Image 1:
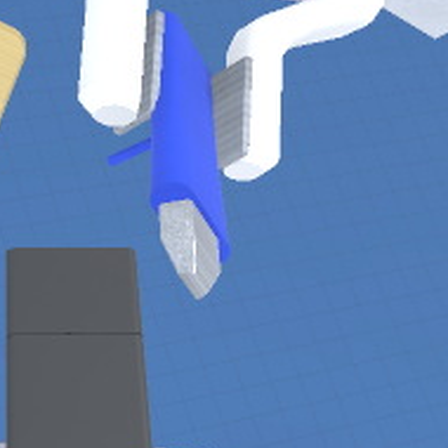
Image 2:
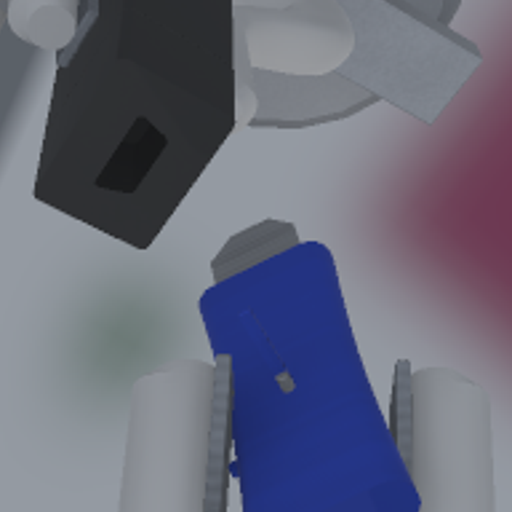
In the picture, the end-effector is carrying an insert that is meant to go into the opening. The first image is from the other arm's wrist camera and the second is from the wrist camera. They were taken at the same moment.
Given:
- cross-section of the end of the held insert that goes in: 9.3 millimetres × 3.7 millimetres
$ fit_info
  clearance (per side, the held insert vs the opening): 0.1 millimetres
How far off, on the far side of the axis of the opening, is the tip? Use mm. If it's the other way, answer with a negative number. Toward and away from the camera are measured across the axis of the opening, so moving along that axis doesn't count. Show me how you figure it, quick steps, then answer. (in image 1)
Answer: Image 1: tip at (195, 284), opening at (69, 305)
Image 2: tip at (252, 234), opening at (133, 158)
Let g be the gap along the axis, d the offset away from image 1's camera, and s the offset to the right in image 1
s ≈ 13.7 mm
In image 1 it looks 1.8 mm out along the axis: 0.79 g - 0.61 d + 0.04 s = 1.8
In image 2 it looks 12.6 mm across the axis (right is positive): 0.52 d + 0.86 s = 12.6
Solving: g = 2.8 mm, d = 1.6 mm
Answer: 1.6
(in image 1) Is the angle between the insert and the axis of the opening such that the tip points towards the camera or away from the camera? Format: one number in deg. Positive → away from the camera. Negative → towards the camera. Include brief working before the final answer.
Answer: Tip at (195, 284)
30 mm back along its center line: (183, 120)
If it were straight, that would be at (172, 95)
The difference has a component of 24.1 px away from the camera
At about 6.06 px/mm, that's 24.1 / 6.06 = 4.0 mm
Its tail end leans asin(4.0 / 30) = 8° that way, so its tip points towards the camera
Answer: -8
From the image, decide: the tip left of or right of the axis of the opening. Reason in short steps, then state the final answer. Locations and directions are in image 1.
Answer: Tip at (195, 284), opening at (69, 305)
Gap along the axis ≈ 2.9 mm
Pushed straight in, it lands at (197, 305)
Its miss has a component of 127.2 px right
Scale that way ≈ 9.32 px/mm
Offset = 127.2 / 9.32 = 13.6 mm
Answer: right
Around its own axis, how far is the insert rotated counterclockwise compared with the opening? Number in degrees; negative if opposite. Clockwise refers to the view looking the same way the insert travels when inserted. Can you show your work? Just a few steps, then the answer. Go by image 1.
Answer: Across its tip, its midline runs from (187, 287) to (202, 281)
Matched to the opening, that would run from (186, 284) to (203, 284)
So it's rolled about 32° clockwise
Answer: -32
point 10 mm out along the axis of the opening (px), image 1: (66, 234)
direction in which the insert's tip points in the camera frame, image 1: [0.03, 0.76, -0.65]
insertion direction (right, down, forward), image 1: [0.08, 0.84, -0.54]
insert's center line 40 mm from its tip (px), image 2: (323, 491)
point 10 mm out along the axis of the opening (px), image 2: (128, 215)
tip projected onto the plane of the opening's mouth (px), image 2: (252, 218)
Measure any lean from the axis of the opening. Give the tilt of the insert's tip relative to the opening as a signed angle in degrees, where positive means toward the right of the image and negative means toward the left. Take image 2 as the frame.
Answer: -6°
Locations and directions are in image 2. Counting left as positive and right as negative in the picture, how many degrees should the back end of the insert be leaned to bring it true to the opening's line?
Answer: 6°
